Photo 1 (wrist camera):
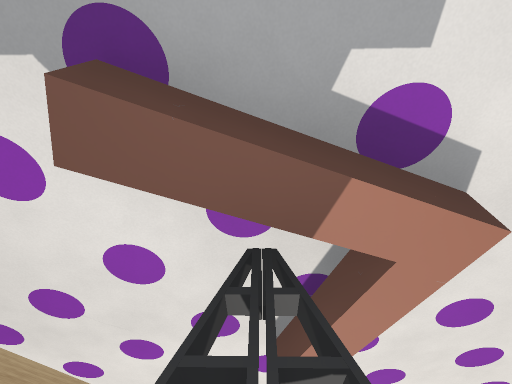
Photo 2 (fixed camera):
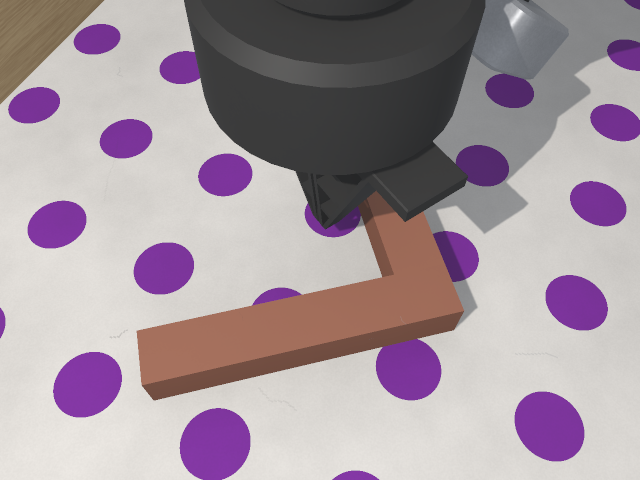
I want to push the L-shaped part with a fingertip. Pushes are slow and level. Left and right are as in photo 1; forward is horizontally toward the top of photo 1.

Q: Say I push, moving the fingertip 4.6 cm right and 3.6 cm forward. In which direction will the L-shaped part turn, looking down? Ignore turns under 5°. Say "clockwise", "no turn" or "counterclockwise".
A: clockwise

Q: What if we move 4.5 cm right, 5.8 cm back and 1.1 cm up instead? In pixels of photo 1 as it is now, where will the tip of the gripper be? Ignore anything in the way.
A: (360, 364)

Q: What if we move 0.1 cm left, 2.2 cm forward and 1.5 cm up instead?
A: (259, 245)
